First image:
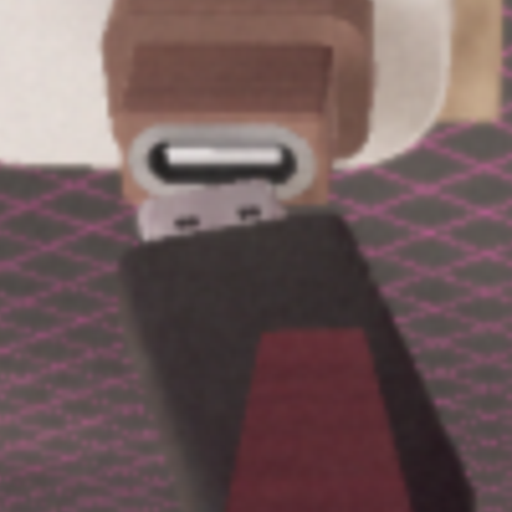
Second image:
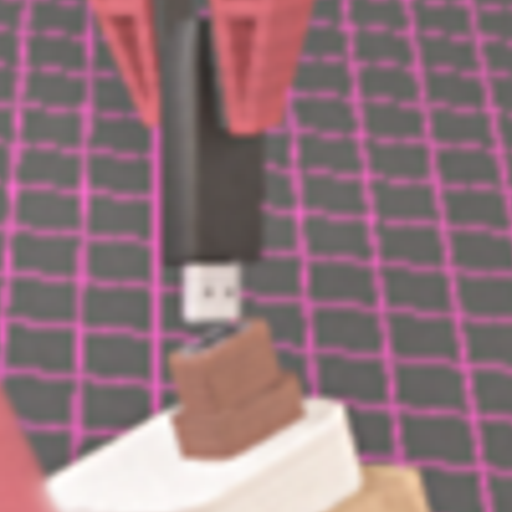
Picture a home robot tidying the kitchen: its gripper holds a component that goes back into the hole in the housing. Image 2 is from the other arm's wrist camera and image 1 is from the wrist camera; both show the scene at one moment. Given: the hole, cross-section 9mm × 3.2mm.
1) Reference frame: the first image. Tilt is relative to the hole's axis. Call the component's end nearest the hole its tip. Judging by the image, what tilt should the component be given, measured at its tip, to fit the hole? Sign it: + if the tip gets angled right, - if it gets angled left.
19°

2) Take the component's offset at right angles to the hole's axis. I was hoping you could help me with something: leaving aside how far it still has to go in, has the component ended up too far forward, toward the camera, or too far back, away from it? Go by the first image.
back
